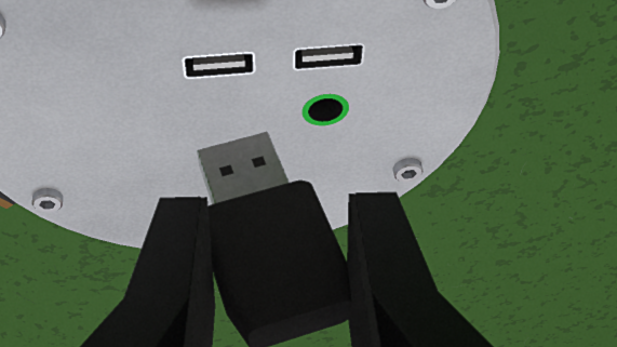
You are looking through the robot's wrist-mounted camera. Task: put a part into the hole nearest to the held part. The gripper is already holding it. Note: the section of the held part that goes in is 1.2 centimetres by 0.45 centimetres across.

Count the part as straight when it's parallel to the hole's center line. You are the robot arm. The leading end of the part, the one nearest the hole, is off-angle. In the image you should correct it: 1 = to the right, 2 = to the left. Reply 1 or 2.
1
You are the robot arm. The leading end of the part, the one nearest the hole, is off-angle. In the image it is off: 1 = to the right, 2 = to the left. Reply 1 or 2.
2
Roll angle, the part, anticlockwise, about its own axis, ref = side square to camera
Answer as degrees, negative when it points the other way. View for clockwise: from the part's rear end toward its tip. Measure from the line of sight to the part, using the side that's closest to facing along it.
-10
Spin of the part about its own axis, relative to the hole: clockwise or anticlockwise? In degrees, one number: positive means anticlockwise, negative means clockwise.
1
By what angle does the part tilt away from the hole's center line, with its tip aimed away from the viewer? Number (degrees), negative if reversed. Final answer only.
0
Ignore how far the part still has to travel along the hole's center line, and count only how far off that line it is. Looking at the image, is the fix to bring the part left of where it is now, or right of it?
The fix is to bring it left.
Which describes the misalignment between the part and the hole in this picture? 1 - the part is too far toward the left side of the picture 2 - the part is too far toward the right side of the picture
2
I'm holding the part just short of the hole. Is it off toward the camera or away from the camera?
It's off toward the camera.
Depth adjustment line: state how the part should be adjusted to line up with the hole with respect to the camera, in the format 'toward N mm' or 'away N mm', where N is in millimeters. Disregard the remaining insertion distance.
away 4 mm
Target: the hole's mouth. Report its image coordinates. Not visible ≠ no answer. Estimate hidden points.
(219,65)
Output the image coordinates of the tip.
(233,148)
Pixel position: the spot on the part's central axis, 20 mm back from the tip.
(271,249)
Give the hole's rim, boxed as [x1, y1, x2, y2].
[183, 52, 253, 77]
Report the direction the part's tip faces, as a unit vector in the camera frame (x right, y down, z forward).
[-0.31, -0.69, 0.65]
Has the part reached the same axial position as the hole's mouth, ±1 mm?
No
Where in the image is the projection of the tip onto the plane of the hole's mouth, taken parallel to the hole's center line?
(224,47)
